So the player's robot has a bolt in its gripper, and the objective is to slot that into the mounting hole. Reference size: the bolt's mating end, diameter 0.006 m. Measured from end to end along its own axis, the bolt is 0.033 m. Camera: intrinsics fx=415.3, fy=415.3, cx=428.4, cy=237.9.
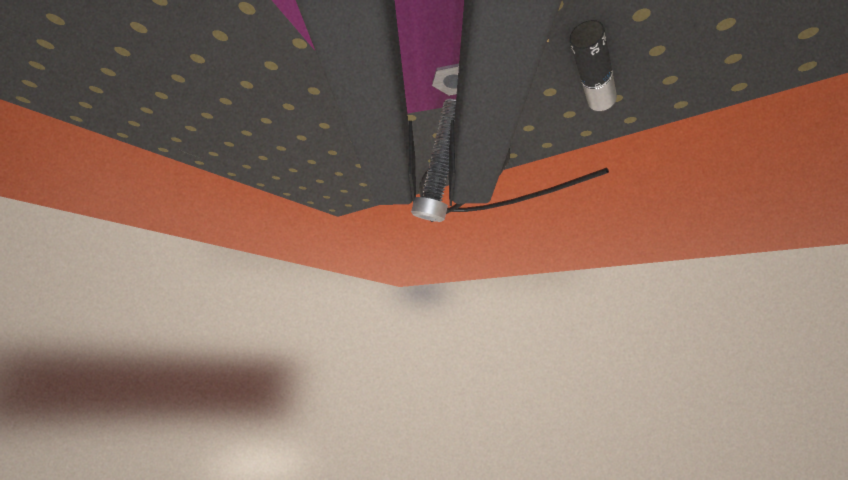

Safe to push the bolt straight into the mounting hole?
Not yet. Tilt the bolt's tail end 11 degrees right and 10 degrees to the near side, pivoting on its tip. Move the bolt 7.0 mm to the far side. Then guide it straight in.
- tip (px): (454, 103)
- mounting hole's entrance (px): (454, 81)
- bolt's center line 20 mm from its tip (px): (438, 172)
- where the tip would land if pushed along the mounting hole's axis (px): (455, 66)
